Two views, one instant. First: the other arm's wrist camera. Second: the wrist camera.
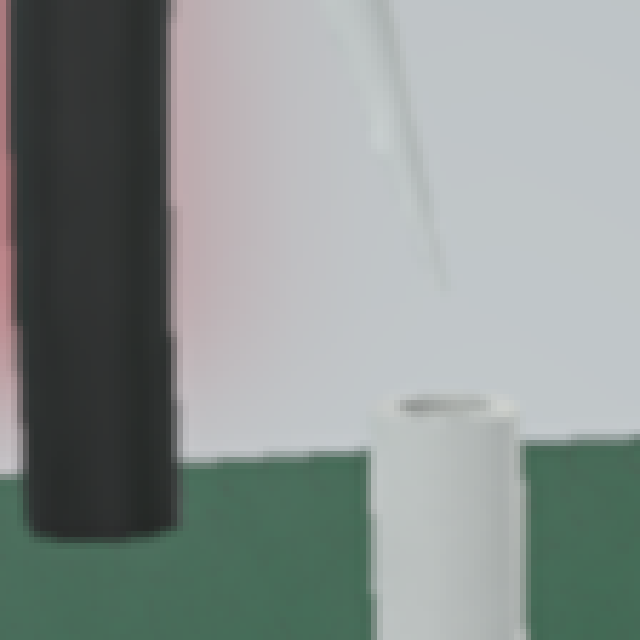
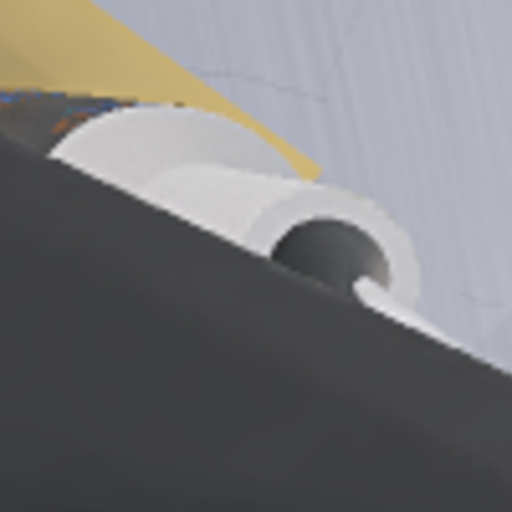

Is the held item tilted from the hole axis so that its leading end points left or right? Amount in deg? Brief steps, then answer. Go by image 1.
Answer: Leading end at [441, 293]
20 mm back along its center line: [389, 115]
If it were straight, that would be at [434, 109]
The difference has a component of 44.8 px left
At about 9.4 px/mm, that's 44.8 / 9.4 = 4.8 mm
Its back end leans asin(4.8 / 20) = 14° that way, so its leading end points right
Answer: Right, 14 degrees
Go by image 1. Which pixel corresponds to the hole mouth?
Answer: [444, 405]
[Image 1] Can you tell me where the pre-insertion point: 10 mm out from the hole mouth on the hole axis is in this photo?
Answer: [441, 314]
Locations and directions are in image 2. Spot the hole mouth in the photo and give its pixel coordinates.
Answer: [330, 276]
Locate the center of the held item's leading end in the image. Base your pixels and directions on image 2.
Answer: [364, 286]
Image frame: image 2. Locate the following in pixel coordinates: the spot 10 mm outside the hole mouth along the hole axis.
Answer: [366, 285]
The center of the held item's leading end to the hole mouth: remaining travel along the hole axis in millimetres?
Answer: 12.3 mm
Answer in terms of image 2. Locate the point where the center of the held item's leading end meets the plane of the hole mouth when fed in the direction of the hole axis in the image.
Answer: [319, 274]
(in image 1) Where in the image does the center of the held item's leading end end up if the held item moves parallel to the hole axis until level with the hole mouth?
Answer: [445, 403]
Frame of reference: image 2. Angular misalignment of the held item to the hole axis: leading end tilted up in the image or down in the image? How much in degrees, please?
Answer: Up, 14 degrees
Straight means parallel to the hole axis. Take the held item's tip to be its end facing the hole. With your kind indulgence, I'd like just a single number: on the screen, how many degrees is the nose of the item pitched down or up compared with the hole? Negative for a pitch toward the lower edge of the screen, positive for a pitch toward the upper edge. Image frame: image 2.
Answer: +14°
